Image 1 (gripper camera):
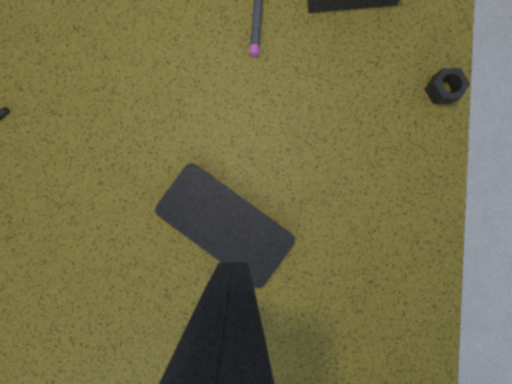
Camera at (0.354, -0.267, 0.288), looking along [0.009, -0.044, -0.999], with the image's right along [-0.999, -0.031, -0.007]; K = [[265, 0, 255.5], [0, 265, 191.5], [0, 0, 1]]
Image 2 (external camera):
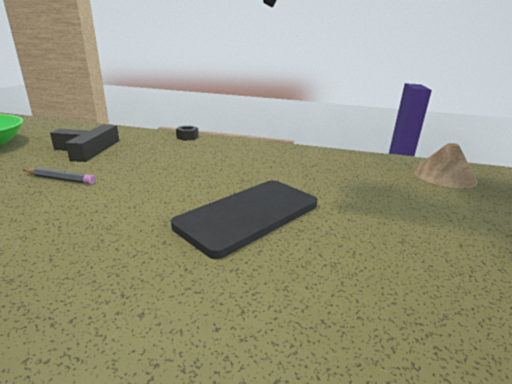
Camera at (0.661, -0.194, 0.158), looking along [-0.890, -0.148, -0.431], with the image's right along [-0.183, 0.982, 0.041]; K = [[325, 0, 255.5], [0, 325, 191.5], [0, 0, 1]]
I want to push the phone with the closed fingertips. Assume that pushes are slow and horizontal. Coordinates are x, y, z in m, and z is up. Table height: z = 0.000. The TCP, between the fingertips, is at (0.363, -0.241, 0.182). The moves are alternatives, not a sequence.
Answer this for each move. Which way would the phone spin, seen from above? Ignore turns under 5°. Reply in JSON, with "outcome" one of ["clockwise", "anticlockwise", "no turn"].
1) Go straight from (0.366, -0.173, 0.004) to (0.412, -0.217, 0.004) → {"outcome": "no turn"}
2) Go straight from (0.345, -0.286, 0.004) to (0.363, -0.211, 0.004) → {"outcome": "clockwise"}
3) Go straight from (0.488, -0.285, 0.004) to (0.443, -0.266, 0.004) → {"outcome": "no turn"}
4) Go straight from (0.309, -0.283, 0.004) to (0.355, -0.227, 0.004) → {"outcome": "clockwise"}
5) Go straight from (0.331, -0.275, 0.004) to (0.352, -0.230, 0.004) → {"outcome": "clockwise"}
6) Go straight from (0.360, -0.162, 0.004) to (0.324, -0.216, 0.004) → {"outcome": "anticlockwise"}
